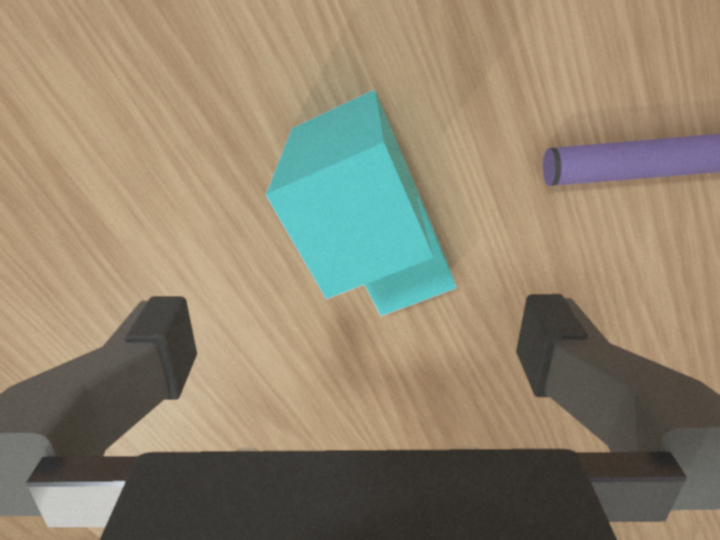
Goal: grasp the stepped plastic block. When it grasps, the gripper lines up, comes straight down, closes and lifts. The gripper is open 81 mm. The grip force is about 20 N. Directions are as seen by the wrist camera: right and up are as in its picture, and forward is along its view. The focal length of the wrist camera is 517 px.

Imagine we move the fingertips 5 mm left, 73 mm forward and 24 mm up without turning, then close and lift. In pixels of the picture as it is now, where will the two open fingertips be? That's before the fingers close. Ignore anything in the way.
(240, 245) and (449, 244)

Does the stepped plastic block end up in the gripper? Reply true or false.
false
